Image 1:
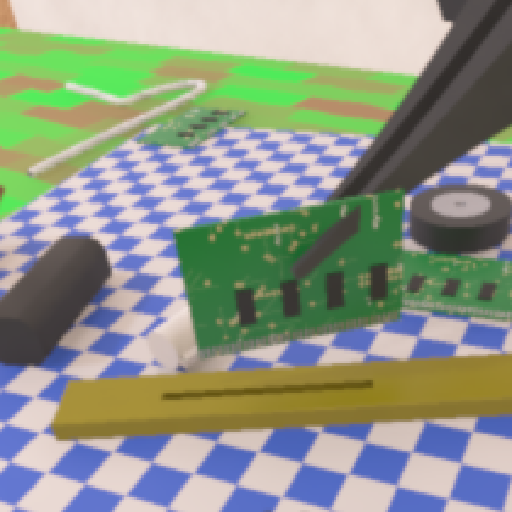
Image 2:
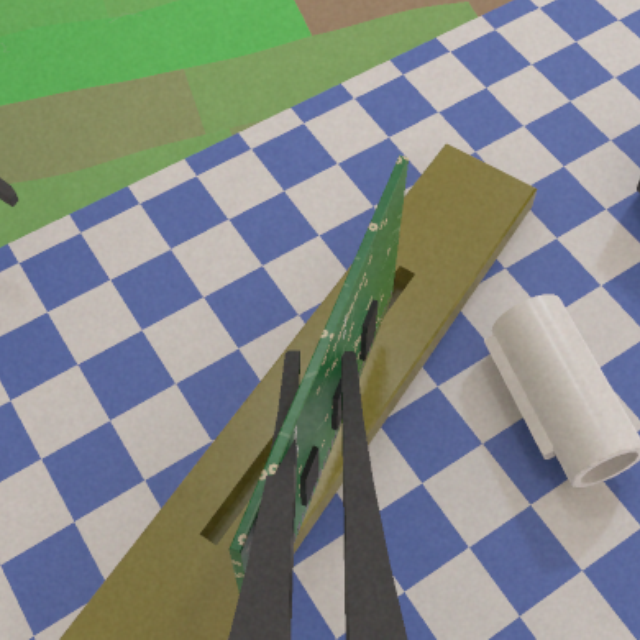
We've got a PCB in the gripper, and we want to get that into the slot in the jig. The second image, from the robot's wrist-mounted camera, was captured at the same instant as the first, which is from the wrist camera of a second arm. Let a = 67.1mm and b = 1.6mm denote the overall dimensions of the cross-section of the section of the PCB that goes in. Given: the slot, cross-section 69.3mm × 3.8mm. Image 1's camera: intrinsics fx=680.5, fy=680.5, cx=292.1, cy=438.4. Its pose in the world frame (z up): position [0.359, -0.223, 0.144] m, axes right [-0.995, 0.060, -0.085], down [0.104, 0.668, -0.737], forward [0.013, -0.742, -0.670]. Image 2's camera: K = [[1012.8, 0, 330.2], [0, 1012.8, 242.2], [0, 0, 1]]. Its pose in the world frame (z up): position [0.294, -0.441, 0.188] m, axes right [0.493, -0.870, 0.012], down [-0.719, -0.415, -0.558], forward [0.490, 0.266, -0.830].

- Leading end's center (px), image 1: (301, 338)
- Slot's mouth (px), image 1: (266, 390)
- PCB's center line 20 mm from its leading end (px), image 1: (296, 284)
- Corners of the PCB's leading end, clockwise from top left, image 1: (203, 356), (396, 318), (397, 321), (203, 359)
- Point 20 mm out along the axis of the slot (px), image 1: (259, 339)
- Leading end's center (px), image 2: (327, 448)
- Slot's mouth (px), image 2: (316, 393)
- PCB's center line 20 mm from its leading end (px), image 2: (328, 400)
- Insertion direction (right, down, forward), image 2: [-0.01, 0.56, 0.83]
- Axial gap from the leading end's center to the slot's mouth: 11.9 mm
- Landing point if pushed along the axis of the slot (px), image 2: (326, 473)
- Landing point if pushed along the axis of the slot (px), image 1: (304, 368)
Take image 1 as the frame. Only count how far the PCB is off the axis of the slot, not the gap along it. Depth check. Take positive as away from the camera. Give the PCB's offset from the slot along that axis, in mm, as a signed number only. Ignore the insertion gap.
+9.6
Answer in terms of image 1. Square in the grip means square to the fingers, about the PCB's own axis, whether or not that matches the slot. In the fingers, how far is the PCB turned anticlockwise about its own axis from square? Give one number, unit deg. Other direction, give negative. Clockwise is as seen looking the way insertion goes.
-20
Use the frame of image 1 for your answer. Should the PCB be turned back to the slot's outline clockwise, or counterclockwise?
clockwise
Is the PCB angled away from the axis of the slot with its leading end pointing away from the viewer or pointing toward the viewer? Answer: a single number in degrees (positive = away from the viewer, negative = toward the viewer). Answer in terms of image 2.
0
